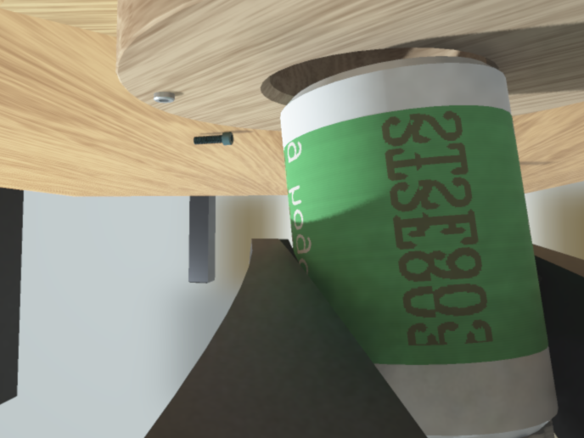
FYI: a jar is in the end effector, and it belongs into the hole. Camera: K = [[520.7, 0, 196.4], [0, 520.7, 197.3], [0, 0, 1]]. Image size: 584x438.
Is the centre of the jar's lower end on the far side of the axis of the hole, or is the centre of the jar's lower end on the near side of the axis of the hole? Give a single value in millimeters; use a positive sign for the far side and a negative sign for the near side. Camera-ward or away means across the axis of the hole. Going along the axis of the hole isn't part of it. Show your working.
Leading end at (384, 94), hole at (371, 86)
Gap along the axis ≈ 3.4 mm
Pushed straight in, it lands at (384, 77)
Its miss has a component of 7.6 px to the near side
Scale that way ≈ 1.33 px/mm
Offset = 7.6 / 1.33 = 5.7 mm
Answer: -5.7

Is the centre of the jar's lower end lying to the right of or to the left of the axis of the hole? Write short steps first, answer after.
Leading end at (384, 94), hole at (371, 86)
Gap along the axis ≈ 3.4 mm
Pushed straight in, it lands at (384, 77)
Its miss has a component of 12.8 px right
Scale that way ≈ 5.2 px/mm
Offset = 12.8 / 5.2 = 2.5 mm
Answer: right

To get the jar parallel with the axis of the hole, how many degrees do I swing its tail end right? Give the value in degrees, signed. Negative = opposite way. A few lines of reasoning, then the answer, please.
Leading end at (384, 94)
50 mm back along its center line: (416, 354)
If it were straight, that would be at (387, 351)
The difference has a component of 29.4 px right
At about 5.72 px/mm, that's 29.4 / 5.72 = 5.1 mm
Its tail end leans asin(5.1 / 50) = 6° that way, so its leading end points left
Answer: -6

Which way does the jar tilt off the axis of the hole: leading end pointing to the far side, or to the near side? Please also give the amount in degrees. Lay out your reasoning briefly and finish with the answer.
If it were straight, the jar would be seen about 76° from end-on
It's seen about 73° from end-on
Its tail end leans 76 - 73 = 3° to the near side, so its leading end points to the far side
Answer: 3 deg to the far side
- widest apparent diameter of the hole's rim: 217 px
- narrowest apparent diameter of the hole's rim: 55 px
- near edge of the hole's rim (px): (369, 53)
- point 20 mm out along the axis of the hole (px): (372, 180)
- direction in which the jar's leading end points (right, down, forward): [-0.07, -0.99, 0.14]
